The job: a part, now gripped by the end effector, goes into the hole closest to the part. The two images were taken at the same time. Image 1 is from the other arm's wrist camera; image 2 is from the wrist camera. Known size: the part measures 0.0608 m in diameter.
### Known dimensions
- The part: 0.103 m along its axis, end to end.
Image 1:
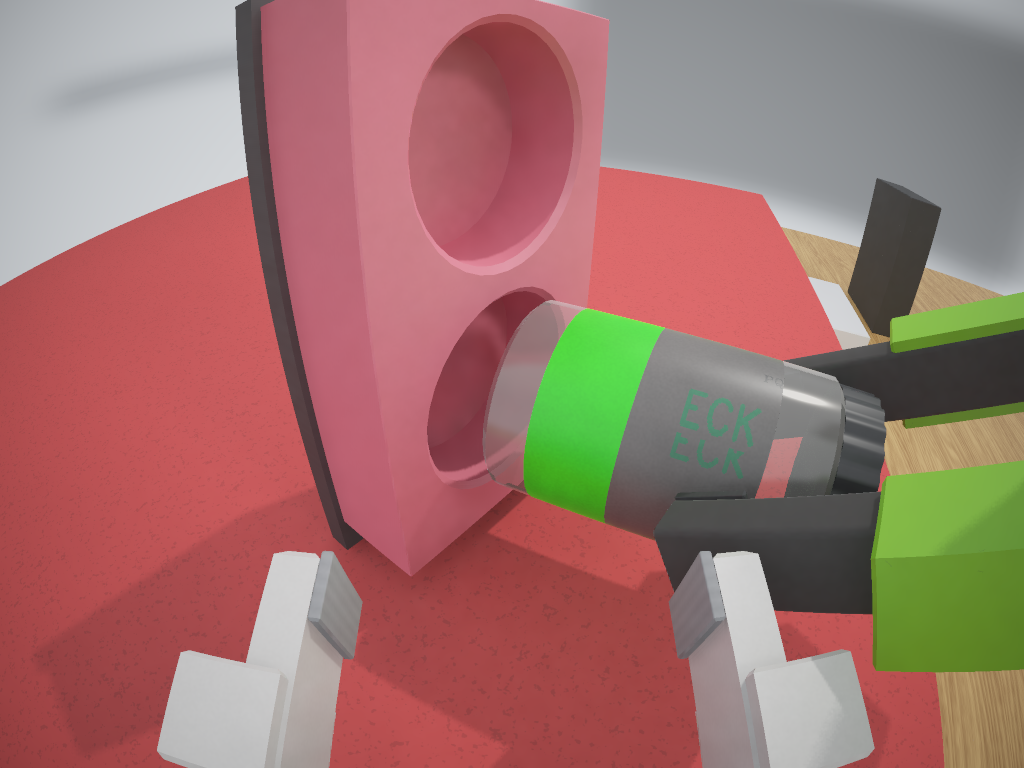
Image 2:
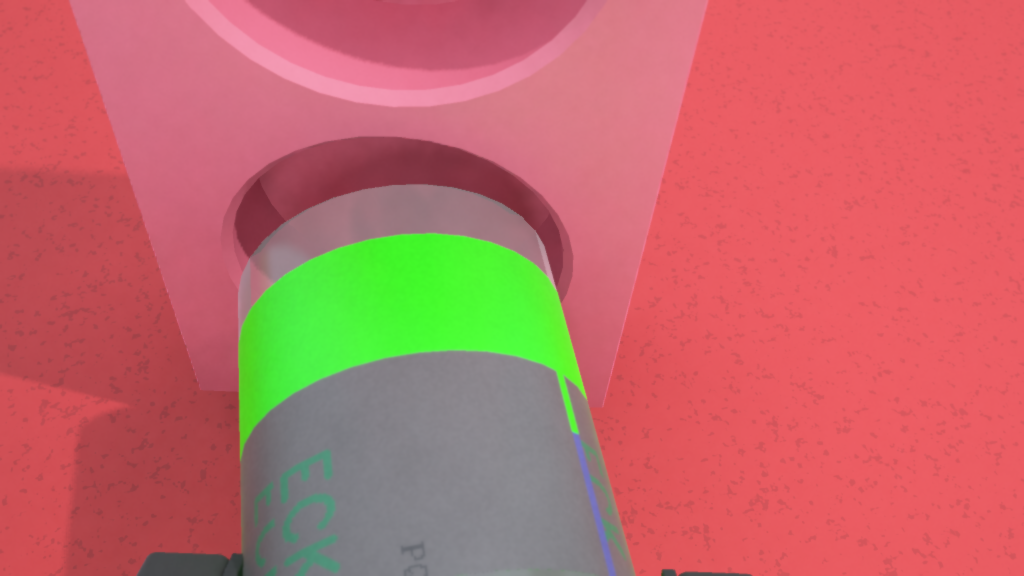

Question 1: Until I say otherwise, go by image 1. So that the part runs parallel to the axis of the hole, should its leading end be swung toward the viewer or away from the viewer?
Away

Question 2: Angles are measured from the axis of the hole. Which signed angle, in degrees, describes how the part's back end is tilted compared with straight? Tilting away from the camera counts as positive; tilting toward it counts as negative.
+8.5°

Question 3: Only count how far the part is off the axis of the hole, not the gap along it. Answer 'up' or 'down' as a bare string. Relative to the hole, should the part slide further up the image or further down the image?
down

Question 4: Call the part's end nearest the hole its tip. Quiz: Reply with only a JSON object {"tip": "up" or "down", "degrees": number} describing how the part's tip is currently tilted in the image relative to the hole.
{"tip": "down", "degrees": 7.4}

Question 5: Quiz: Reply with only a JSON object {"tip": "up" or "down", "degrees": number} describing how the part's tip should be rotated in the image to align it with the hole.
{"tip": "up", "degrees": 7.4}

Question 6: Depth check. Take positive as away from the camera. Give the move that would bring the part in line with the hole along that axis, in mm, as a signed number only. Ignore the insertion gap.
+2
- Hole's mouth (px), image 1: x=505, y=392
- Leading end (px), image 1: x=526, y=392
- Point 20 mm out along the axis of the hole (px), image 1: x=555, y=416
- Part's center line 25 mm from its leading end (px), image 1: x=600, y=414
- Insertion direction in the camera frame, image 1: [-0.78, -0.36, 0.50]
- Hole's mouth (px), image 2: x=399, y=267
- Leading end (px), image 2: x=397, y=287
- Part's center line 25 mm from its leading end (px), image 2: x=412, y=392
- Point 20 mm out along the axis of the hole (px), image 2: x=390, y=345
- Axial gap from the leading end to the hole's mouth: 8 mm
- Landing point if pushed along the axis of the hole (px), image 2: x=400, y=255
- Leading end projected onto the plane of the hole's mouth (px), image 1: x=506, y=382

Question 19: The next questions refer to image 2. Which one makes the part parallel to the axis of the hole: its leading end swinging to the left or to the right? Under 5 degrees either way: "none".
Right

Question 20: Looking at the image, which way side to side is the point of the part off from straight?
Left
